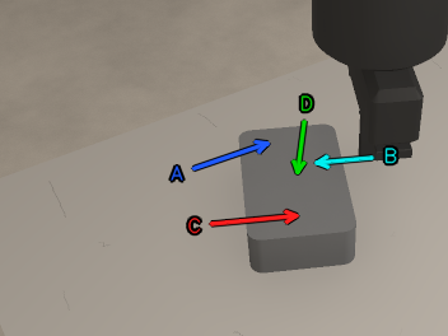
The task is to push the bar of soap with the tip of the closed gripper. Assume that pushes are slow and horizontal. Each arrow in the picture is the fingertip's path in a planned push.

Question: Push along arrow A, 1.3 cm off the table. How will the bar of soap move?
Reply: It slides, and turns clockwise by about 20° (seen from above).
